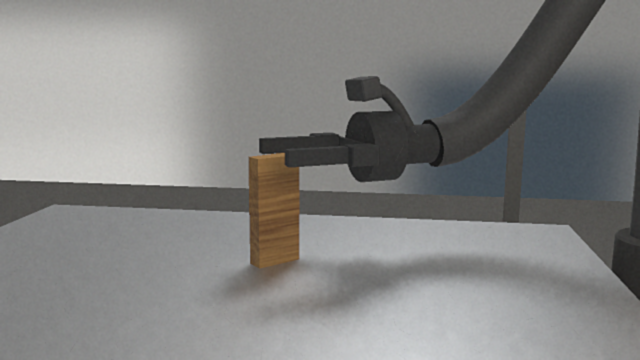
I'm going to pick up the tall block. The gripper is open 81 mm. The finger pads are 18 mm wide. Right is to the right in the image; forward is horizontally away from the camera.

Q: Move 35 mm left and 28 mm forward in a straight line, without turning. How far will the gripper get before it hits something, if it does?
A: About 30 mm
